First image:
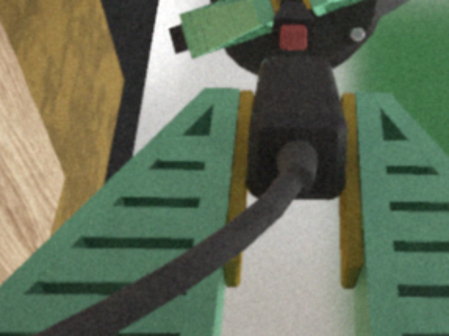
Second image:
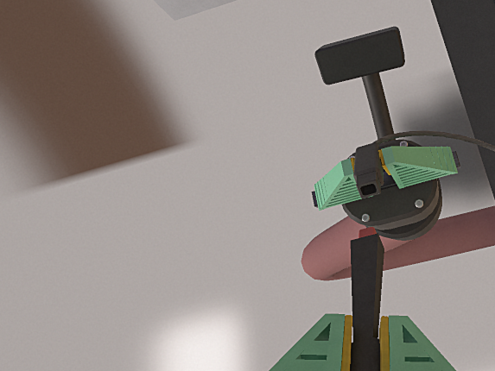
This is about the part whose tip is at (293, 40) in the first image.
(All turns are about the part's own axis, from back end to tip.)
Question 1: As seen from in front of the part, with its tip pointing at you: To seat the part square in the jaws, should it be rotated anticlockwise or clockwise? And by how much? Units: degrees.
21 deg anticlockwise

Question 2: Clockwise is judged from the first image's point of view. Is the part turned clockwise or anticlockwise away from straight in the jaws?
Clockwise

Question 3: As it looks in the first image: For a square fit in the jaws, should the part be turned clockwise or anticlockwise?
Anticlockwise

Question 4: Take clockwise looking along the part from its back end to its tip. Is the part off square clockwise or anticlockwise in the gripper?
Anticlockwise
